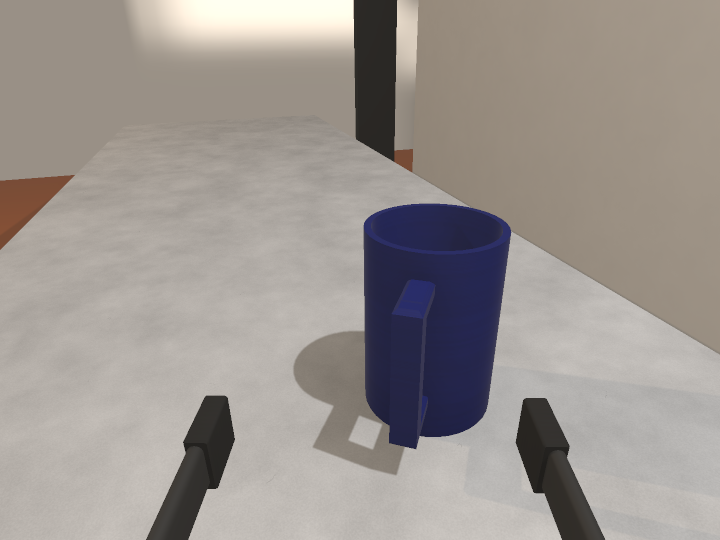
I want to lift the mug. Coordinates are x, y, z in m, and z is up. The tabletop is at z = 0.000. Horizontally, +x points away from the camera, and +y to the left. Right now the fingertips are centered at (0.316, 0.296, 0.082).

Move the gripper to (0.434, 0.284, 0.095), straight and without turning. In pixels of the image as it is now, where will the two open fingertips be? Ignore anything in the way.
(310, 226) and (472, 226)

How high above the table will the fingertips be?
0.095 m

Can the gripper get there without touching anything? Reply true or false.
false

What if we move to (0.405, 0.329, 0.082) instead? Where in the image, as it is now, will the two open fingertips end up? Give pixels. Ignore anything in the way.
(209, 277) and (385, 277)

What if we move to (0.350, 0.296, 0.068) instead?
(260, 379) and (483, 380)

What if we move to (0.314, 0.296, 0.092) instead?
(225, 395) and (524, 397)

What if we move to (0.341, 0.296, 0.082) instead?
(251, 362) and (494, 363)

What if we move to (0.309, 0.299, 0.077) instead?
(219, 448) and (514, 451)

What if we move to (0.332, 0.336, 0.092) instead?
(111, 355) and (373, 357)

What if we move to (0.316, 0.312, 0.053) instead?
(194, 490) and (454, 494)

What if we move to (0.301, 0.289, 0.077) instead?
(247, 474) and (562, 478)
